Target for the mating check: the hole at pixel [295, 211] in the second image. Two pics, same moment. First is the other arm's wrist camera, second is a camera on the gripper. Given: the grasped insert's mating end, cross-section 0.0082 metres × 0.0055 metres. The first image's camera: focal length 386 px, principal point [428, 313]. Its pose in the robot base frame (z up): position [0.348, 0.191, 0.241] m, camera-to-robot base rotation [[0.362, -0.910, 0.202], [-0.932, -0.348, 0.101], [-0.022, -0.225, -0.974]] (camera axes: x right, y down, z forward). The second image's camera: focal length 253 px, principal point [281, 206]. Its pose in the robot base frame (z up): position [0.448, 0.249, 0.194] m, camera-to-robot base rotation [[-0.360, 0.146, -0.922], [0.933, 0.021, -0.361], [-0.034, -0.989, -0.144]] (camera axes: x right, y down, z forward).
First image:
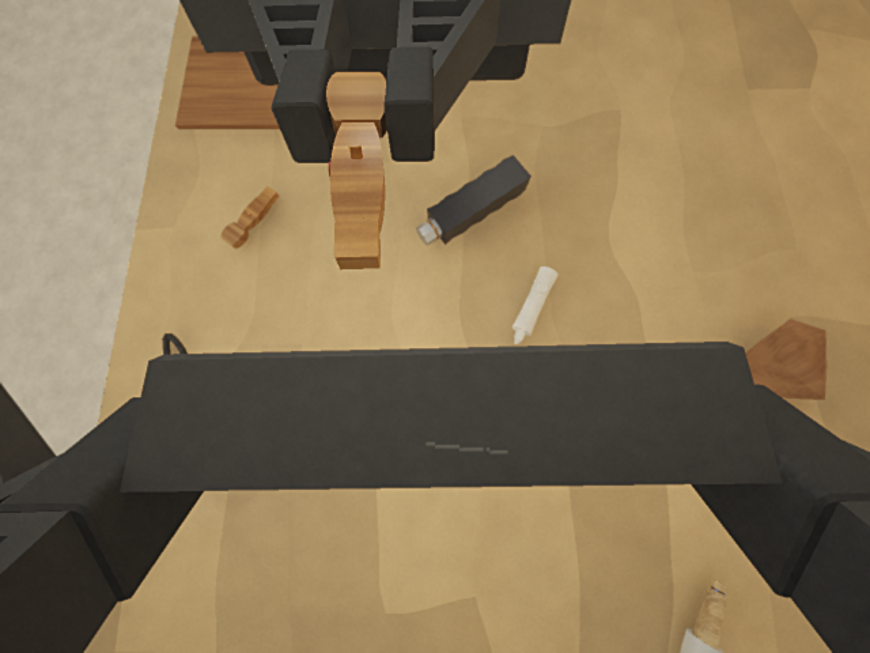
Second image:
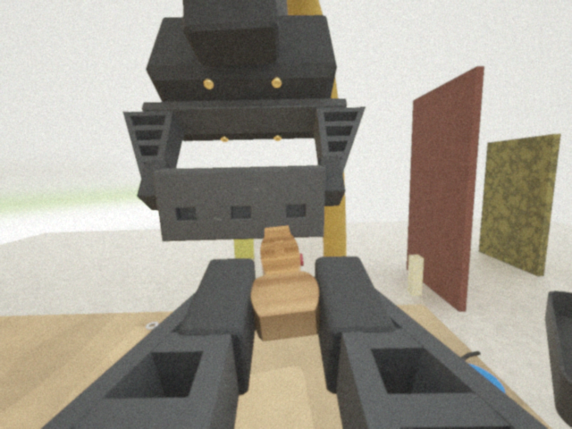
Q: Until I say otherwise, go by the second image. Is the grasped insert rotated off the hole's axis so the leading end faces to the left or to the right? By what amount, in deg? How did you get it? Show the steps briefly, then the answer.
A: Leading end at [277, 233]
30 mm back along its center line: [282, 277]
If it were straight, that would be at [277, 277]
The difference has a component of 4.6 px to the right
At about 4.18 px/mm, that's 4.6 / 4.18 = 1.1 mm
Its tail end leans asin(1.1 / 30) = 2° that way, so its leading end points to the left
=> left, 2°
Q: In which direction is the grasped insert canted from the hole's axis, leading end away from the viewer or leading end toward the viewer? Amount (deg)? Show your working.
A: Leading end at [277, 233]
30 mm back along its center line: [282, 277]
If it were straight, that would be at [277, 277]
The difference has a component of 0.8 px away from the viewer
At about 3.77 px/mm, that's 0.8 / 3.77 = 0.2 mm
Its tail end leans asin(0.2 / 30) = 0° that way
=> 0°
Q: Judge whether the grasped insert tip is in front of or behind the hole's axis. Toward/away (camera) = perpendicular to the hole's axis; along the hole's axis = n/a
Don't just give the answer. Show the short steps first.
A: The second image: leading end at [277, 233], hole at [295, 211]
The first image: leading end at [358, 263], hole at [301, 375]
Let g be the gap along the axis, d the offset away from the second image's camera, and s the offset to the right in the second image
s ≈ -8.4 mm
In the second image it looks 5.8 mm out along the axis: 0.27 g + 0.95 d + 0.13 s = 5.8
In the first image it looks 21.7 mm out along the axis: 0.99 g - 0.16 d - 0.04 s = 21.7
Solving: g = 21.8 mm, d = 1.1 mm
=> behind
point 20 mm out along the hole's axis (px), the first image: [311, 268]
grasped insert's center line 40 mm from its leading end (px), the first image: [359, 104]
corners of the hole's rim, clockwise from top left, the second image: [285, 205], [305, 204], [305, 217], [286, 218]
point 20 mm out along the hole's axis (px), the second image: [300, 226]
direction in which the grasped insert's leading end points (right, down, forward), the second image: [-0.06, -0.24, 0.97]
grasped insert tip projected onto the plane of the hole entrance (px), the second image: [276, 216]
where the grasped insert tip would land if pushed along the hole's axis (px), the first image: [352, 376]
